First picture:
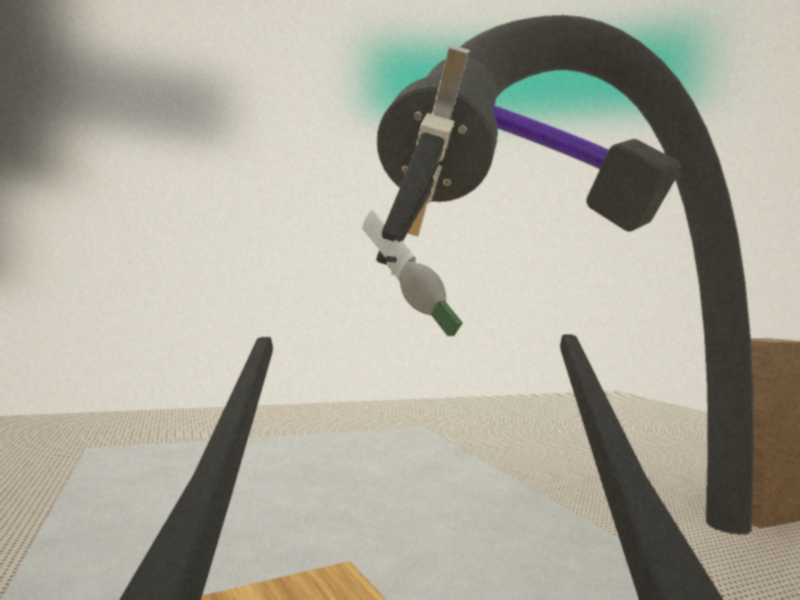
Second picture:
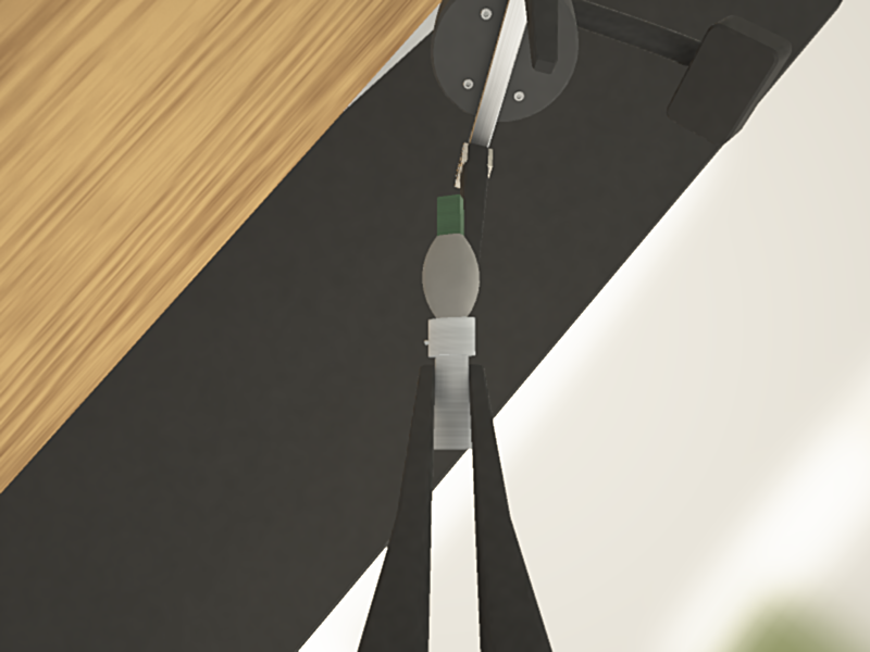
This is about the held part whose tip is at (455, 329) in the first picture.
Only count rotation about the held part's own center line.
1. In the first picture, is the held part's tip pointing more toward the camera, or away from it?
Toward
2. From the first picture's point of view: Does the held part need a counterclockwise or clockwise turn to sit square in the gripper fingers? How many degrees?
Counterclockwise, 16°
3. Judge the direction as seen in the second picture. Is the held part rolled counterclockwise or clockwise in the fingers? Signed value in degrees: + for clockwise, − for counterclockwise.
-16
